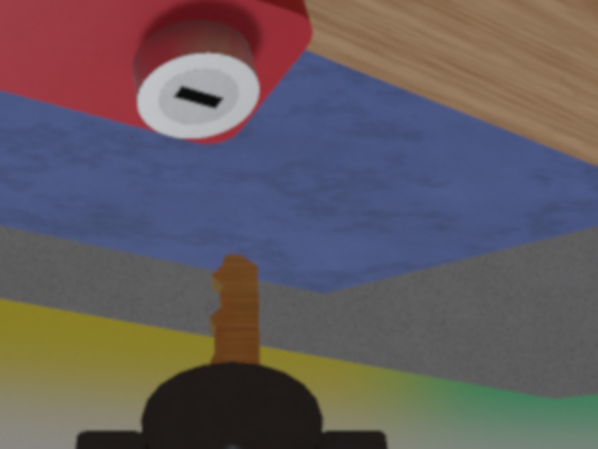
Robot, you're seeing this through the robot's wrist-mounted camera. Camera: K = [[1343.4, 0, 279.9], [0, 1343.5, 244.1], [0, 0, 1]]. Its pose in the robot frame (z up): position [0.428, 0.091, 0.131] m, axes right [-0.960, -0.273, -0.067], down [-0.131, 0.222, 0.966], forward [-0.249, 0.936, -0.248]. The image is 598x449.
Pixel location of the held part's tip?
(232, 260)
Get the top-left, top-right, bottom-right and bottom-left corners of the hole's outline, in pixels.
(181, 85), (224, 97), (215, 109), (173, 96)
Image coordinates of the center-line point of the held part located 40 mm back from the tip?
(232, 440)
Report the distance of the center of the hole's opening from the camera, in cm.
22.3 cm
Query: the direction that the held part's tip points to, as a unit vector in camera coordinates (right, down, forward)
[-0.03, -0.56, 0.83]
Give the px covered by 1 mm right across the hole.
6.1
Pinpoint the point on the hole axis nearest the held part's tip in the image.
(230, 258)
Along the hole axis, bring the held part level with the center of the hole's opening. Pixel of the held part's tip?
(200, 99)
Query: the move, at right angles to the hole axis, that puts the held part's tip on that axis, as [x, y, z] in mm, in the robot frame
[0.4, -0.4, -0.1]
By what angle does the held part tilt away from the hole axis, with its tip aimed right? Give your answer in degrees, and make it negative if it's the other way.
6
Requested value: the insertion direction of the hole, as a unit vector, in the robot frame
[0.13, 0.42, -0.90]
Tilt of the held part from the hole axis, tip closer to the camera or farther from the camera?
Farther
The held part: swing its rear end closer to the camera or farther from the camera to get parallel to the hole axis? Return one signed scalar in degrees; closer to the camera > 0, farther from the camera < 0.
-21
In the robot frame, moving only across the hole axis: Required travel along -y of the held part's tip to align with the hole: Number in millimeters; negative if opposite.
0.4
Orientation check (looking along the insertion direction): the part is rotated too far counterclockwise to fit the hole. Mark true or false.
True
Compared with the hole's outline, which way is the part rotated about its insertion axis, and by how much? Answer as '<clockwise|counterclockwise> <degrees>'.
counterclockwise 29
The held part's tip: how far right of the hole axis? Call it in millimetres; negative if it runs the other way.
0.3
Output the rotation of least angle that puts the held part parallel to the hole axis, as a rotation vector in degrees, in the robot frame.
[-17, -11, -8]
